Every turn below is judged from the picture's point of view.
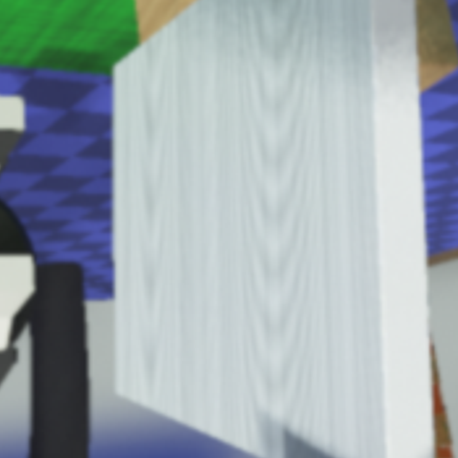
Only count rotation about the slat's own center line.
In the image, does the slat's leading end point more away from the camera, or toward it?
Away
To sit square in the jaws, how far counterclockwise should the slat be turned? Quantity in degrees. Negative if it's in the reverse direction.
0.0
